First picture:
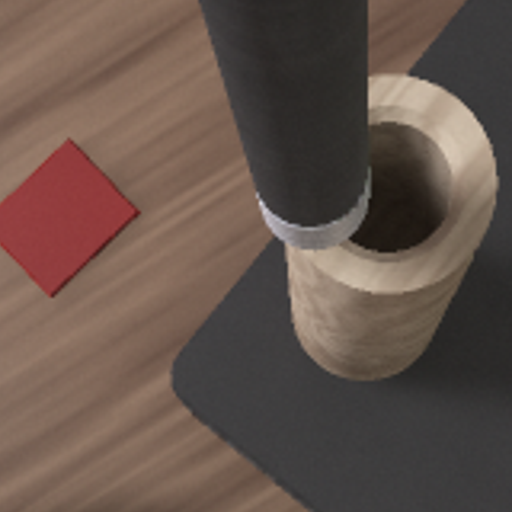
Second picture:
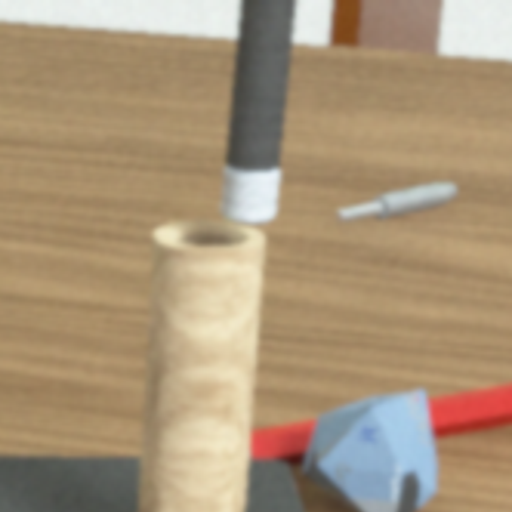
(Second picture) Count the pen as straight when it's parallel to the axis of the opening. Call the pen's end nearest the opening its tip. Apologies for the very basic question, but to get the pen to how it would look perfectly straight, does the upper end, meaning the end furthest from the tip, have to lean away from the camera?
Yes
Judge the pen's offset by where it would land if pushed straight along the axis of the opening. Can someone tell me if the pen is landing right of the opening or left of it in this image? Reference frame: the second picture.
It's landing right of it.
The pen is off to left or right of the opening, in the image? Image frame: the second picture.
Right
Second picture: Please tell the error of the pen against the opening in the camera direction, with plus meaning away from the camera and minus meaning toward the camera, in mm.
-3.3 mm
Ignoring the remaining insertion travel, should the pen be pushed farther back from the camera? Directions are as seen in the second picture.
Yes.
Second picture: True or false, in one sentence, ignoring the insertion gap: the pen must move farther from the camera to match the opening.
True, it must move farther from the camera.
